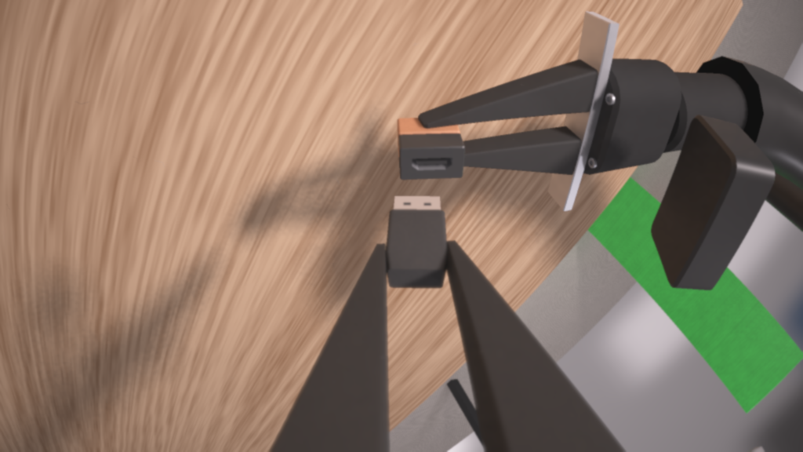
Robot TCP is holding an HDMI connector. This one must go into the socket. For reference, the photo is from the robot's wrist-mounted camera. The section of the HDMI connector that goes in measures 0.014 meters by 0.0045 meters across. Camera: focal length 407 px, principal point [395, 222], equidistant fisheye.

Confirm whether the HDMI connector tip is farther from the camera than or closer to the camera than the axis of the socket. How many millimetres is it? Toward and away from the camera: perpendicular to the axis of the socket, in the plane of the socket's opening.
closer, 3.5 mm
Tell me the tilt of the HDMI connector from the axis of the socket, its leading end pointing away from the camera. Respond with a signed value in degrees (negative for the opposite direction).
4
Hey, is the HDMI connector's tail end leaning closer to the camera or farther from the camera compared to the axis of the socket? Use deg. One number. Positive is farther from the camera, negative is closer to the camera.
-4
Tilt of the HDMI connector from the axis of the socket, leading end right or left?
right
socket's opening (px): [432, 164]
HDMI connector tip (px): [417, 201]
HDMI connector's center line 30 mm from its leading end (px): [416, 270]
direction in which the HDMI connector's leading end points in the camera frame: [0.05, -0.64, 0.77]
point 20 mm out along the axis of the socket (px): [438, 198]
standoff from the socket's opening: 24.1 mm
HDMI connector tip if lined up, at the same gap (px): [439, 206]
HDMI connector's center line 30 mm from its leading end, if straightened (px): [425, 275]
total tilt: 6°
